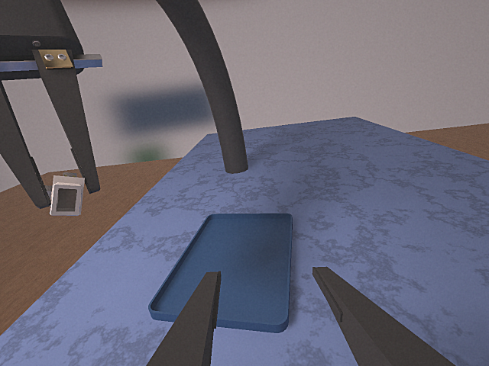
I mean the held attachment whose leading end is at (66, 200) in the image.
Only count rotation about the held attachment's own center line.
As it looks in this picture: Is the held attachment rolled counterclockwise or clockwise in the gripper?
Clockwise
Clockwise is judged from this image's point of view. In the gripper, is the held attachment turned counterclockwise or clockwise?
Clockwise
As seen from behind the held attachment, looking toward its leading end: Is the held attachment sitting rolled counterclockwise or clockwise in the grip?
Counterclockwise
